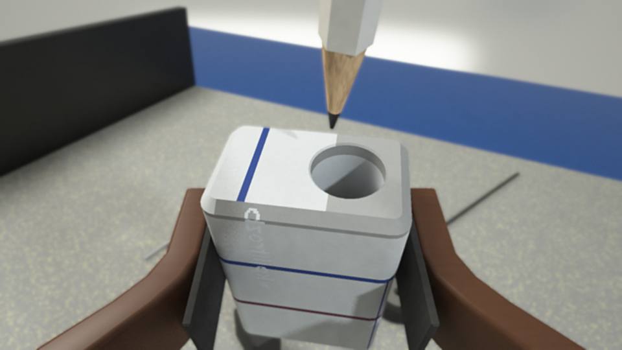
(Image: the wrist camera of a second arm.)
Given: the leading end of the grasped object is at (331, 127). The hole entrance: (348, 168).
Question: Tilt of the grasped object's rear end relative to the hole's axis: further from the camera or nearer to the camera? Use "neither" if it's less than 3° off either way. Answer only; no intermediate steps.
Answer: Nearer

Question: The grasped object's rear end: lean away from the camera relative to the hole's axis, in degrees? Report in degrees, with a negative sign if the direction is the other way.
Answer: -7

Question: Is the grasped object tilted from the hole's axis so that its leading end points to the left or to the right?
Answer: Left

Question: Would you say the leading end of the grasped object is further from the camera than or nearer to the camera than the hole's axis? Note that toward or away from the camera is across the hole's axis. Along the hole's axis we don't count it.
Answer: Further

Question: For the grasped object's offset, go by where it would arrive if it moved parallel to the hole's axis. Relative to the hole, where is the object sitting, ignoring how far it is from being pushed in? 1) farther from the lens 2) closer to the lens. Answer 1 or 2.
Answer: 1
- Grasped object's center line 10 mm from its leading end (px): (339, 79)
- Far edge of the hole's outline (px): (349, 143)
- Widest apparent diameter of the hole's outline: 76 px
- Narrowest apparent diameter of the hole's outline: 53 px
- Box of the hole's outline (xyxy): [310, 143, 386, 197]
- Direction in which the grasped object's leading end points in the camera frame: [-0.06, 0.59, 0.80]
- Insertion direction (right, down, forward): [0.00, 0.69, 0.72]
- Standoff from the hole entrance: 8.4 mm
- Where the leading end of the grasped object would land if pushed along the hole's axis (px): (330, 163)
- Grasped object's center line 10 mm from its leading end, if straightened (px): (334, 74)
